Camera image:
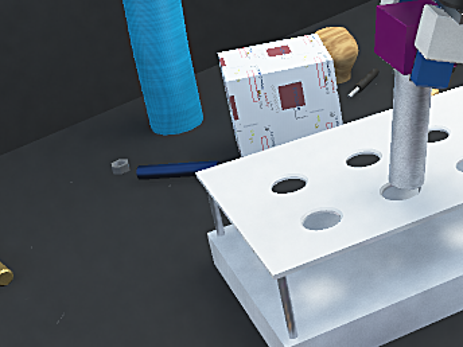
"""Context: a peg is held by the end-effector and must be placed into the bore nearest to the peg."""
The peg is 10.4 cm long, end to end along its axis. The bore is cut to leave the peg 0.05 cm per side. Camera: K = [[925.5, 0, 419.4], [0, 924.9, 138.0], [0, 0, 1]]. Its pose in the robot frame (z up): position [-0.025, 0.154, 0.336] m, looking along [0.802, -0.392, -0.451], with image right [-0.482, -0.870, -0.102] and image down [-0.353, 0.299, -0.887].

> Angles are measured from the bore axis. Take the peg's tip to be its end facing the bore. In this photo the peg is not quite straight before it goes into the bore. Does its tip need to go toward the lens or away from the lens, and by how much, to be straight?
Toward the lens, 2°

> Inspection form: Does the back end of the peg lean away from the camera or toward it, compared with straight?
The back end leans 2° toward the camera.

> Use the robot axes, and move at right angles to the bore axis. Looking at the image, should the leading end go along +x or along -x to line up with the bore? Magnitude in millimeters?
0 mm

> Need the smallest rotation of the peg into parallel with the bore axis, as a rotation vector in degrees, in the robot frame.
[-8, 5, 0]

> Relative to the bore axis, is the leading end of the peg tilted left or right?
left

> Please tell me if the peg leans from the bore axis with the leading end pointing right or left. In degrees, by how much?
10° left

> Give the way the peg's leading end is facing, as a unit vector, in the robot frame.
[0.09, 0.14, -0.99]

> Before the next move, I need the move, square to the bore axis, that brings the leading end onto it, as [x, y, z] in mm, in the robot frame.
[0.2, 4.4, 0.0]

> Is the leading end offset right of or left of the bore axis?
right

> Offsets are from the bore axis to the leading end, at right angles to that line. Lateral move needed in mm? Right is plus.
-4 mm

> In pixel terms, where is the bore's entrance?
[400, 189]

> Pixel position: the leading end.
[406, 182]

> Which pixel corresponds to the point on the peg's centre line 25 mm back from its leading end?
[408, 144]

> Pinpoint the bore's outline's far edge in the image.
[399, 180]

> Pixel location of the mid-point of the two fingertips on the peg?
[413, 68]

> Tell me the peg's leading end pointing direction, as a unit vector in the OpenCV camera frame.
[-0.07, 0.88, 0.46]

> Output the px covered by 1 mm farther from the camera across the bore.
0.9

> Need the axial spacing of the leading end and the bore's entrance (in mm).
4

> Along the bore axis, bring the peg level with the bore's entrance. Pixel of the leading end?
[406, 187]
